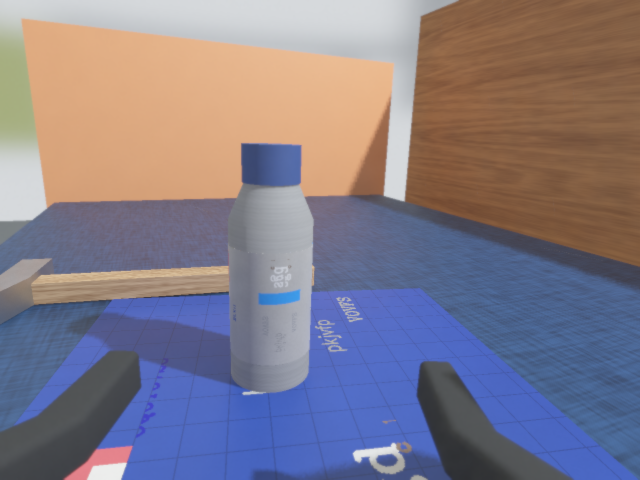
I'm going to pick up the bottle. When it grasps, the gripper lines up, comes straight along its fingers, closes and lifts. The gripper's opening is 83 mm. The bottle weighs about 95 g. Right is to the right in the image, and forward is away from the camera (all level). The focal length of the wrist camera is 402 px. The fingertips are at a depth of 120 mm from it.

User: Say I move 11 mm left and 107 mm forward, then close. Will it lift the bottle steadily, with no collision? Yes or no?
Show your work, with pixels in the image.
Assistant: Open fingertips: (203, 261) and (352, 266)
Their height above the table: 53 mm
Way in: clear.
The fingers overlap it by 42 mm from their tips.
Width at the pads: 40 mm
Once gripped, the pads press on it head-on.
Weight: about 95 g
Center of mass: (270, 277)
The pads can hold that.
Answer: Yes
